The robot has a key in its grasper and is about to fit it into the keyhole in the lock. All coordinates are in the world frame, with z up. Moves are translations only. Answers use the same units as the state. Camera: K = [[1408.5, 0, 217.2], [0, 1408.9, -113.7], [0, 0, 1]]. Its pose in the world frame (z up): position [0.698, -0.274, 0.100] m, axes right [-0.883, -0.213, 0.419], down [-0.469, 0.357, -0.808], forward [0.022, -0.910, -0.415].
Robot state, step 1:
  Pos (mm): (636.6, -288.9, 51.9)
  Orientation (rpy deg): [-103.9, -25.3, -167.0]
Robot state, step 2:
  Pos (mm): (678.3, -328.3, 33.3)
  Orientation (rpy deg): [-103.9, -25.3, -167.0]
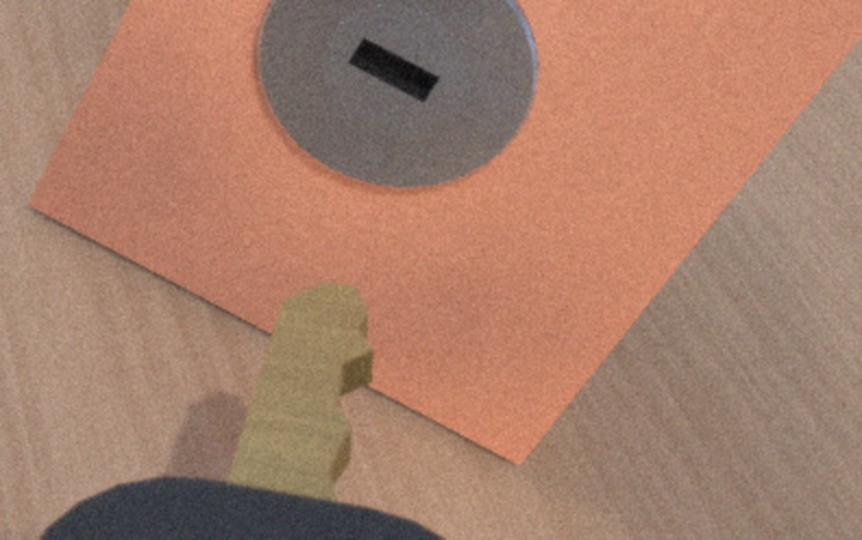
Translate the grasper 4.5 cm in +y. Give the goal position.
(678.3, -283.3, 33.3)

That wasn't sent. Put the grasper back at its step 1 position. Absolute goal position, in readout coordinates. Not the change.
(636.6, -288.9, 51.9)

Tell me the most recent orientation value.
[-103.9, -25.3, -167.0]
